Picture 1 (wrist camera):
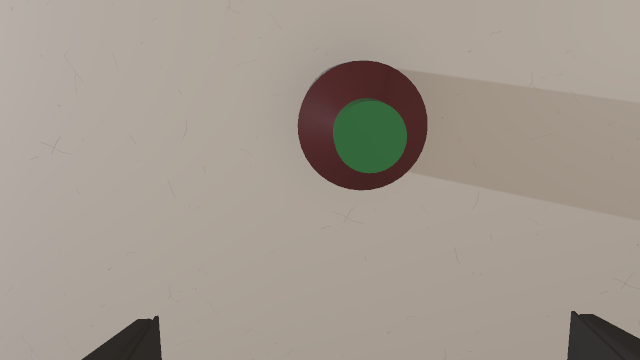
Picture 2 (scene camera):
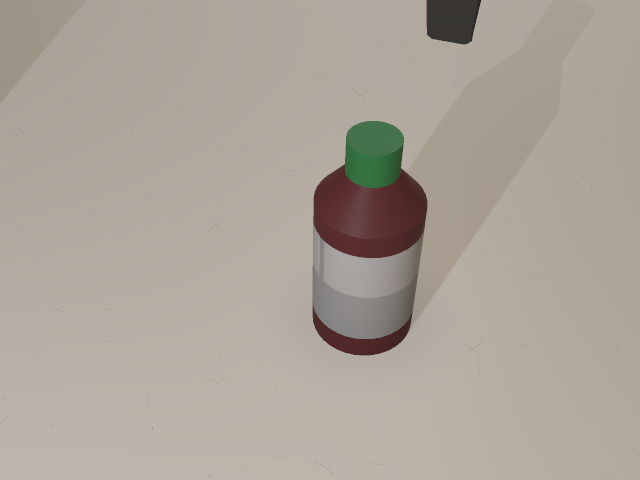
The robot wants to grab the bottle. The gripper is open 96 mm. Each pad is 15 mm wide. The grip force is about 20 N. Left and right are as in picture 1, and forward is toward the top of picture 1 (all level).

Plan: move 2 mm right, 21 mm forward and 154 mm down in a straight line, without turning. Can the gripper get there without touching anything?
Yes
